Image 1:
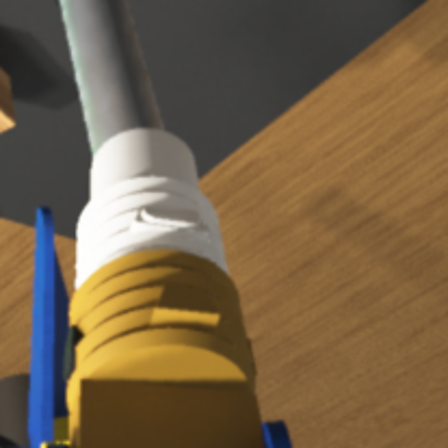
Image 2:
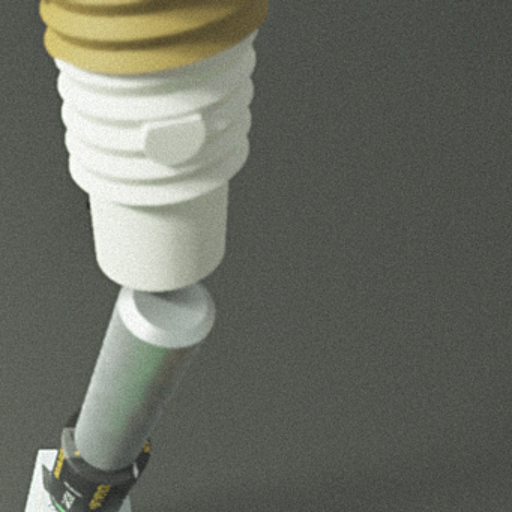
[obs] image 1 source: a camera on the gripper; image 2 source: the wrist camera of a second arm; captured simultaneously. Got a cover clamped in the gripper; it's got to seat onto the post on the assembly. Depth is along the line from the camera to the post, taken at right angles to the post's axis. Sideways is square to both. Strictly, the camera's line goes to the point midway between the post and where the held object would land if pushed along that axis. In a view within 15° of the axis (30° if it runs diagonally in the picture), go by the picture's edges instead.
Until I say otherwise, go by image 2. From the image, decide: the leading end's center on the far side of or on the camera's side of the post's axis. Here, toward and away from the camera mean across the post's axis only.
far side
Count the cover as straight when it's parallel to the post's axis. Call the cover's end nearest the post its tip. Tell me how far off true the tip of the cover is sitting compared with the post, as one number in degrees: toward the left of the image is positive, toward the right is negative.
-17°
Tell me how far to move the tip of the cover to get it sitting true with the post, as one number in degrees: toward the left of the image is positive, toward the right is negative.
17°
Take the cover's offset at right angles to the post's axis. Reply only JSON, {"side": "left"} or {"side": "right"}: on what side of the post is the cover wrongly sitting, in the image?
{"side": "left"}
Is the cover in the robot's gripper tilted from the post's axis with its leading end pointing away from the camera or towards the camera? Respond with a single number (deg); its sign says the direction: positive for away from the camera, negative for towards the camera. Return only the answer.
-7
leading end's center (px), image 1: (144, 170)
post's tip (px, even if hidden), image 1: (137, 176)
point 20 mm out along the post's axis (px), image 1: (156, 252)
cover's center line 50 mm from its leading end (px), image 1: (159, 356)
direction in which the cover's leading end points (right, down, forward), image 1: [-0.09, -0.56, 0.82]
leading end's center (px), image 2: (159, 249)
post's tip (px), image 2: (169, 300)
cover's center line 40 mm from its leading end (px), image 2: (152, 22)
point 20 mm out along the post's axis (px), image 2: (202, 226)
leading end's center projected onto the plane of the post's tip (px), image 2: (153, 264)
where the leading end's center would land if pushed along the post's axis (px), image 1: (139, 153)
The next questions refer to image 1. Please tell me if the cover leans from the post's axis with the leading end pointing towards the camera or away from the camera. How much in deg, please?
away, 17°
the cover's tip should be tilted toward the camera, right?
yes
